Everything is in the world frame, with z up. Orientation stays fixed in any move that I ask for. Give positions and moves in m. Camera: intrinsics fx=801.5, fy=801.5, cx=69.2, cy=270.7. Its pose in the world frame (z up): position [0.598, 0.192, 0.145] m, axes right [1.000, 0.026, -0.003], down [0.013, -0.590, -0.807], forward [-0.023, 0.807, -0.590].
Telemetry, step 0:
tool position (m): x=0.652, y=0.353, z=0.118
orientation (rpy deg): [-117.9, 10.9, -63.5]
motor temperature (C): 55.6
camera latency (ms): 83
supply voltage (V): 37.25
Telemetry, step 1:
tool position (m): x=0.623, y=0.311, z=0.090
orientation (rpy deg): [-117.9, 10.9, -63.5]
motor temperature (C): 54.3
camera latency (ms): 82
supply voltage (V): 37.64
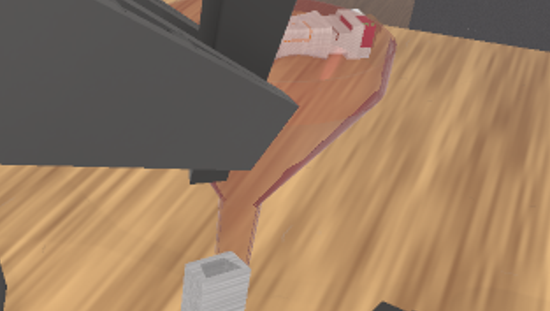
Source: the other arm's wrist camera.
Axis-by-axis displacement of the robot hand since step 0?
x=-0.029, y=-0.042, z=-0.028
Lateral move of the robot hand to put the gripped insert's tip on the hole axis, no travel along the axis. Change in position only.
x=0.005, y=0.002, z=0.000
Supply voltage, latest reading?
37.64 V
